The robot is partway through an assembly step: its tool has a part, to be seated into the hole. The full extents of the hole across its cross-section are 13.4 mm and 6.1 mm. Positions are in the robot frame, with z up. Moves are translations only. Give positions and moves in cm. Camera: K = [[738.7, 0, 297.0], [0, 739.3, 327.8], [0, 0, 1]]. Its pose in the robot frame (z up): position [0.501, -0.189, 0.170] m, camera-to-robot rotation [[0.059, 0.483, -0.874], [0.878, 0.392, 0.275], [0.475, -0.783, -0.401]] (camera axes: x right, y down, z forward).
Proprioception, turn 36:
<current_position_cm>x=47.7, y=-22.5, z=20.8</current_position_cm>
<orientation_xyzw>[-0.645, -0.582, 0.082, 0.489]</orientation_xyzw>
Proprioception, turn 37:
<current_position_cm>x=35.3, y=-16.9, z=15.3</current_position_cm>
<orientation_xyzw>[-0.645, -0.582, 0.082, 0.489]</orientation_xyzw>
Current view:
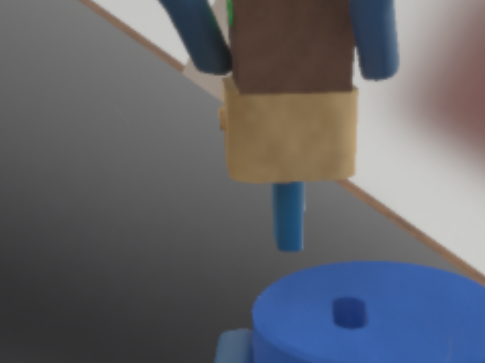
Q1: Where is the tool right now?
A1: x=35.3, y=-16.9, z=15.3
